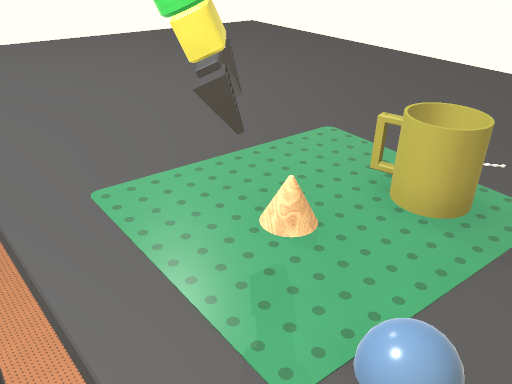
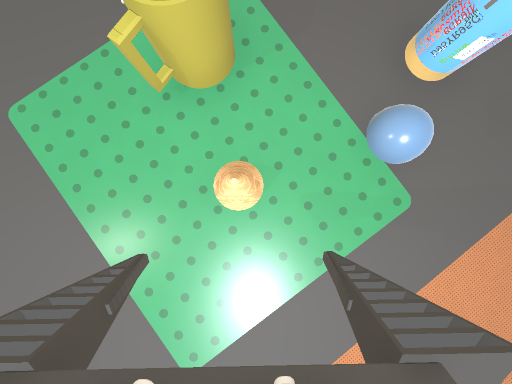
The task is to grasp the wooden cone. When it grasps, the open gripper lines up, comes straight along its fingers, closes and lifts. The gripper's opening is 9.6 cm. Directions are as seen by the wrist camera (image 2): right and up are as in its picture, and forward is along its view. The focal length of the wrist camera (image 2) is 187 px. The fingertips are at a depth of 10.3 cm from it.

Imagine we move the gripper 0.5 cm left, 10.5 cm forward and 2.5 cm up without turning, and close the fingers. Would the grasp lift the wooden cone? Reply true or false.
false

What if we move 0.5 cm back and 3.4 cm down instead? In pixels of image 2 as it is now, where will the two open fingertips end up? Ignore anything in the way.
[143, 325] and [325, 322]

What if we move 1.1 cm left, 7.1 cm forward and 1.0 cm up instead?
[180, 220] and [283, 218]
